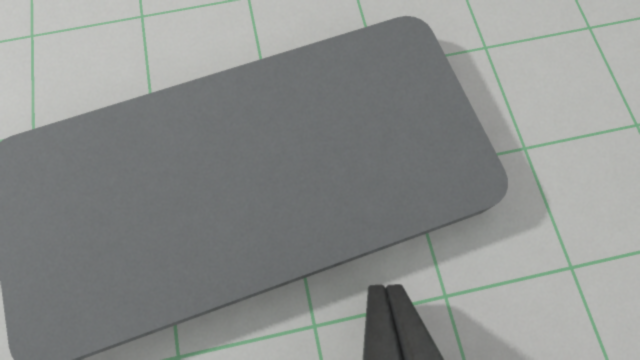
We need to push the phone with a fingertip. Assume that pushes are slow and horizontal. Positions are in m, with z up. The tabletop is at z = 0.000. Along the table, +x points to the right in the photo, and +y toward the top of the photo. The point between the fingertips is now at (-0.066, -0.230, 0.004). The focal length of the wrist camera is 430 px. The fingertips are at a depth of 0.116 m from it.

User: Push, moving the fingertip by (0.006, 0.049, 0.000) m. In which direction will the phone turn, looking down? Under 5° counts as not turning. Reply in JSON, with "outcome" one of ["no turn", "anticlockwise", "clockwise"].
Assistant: {"outcome": "anticlockwise"}
